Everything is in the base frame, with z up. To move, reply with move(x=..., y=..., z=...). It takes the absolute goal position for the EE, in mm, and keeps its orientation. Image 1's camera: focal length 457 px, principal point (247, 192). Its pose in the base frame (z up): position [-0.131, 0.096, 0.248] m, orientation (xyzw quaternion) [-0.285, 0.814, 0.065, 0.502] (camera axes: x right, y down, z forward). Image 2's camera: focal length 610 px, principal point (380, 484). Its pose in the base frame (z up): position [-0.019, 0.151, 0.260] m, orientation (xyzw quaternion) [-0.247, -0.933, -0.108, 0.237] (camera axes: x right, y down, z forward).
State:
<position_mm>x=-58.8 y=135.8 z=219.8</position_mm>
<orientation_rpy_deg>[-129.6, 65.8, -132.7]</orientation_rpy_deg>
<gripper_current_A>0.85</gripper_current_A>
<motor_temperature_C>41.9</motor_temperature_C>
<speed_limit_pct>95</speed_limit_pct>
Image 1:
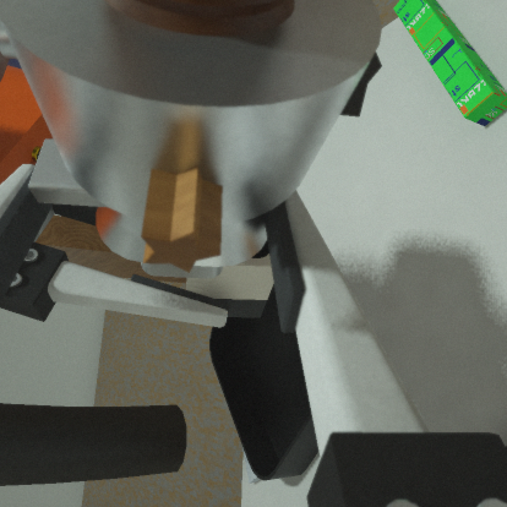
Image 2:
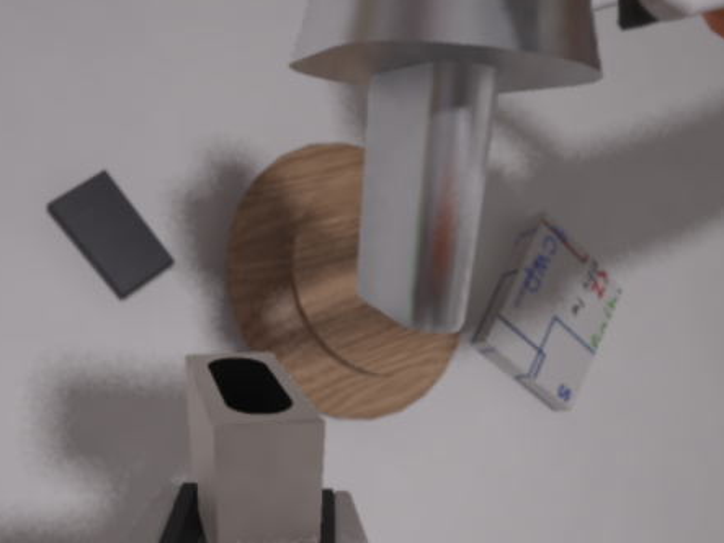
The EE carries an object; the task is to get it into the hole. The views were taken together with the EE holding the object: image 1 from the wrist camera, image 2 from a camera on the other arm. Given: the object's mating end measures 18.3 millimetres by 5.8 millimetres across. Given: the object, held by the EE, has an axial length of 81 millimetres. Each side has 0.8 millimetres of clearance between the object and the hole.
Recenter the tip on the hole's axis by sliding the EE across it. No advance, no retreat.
move(x=-50.3, y=126.4, z=205.9)
